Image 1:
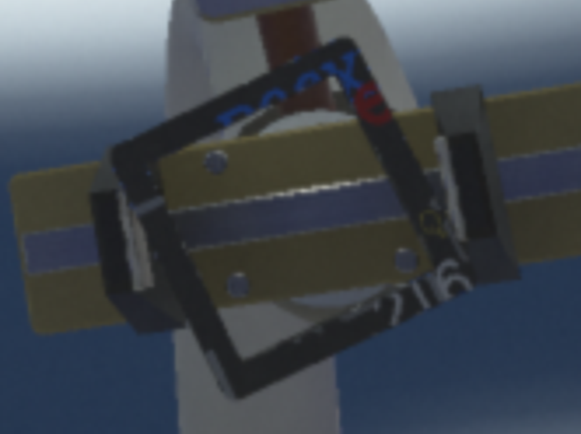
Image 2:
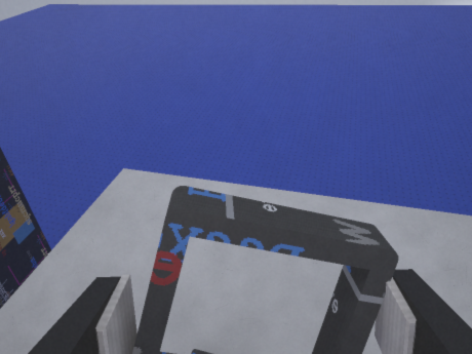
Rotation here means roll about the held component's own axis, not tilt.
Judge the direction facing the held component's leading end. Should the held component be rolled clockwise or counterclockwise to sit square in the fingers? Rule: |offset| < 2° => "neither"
Clockwise

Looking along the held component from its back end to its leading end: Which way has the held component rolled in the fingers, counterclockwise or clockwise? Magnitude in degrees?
Clockwise, 17°

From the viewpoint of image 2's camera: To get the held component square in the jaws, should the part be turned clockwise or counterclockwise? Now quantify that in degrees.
Counterclockwise, 17°

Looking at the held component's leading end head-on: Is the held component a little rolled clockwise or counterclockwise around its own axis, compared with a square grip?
Counterclockwise
